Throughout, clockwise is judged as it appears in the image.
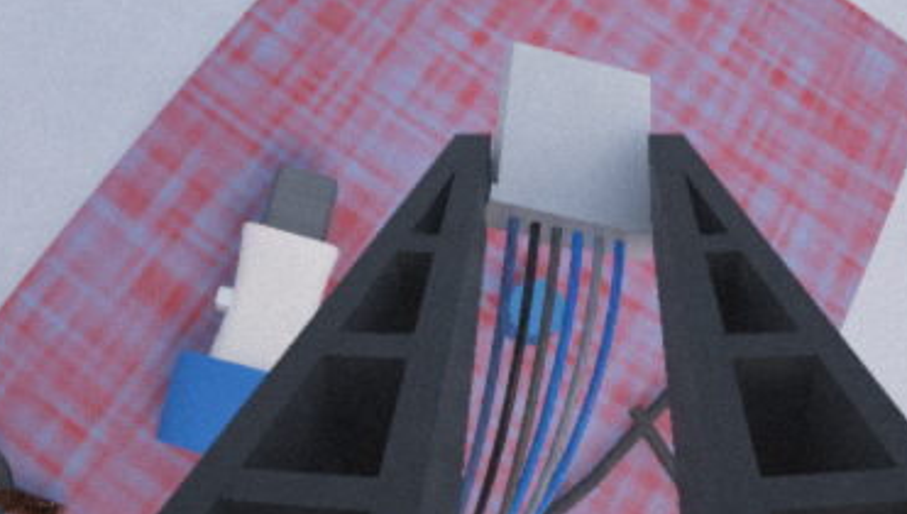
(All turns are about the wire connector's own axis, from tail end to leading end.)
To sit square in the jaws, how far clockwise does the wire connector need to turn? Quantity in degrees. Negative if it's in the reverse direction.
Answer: -18

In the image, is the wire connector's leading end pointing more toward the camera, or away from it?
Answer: away
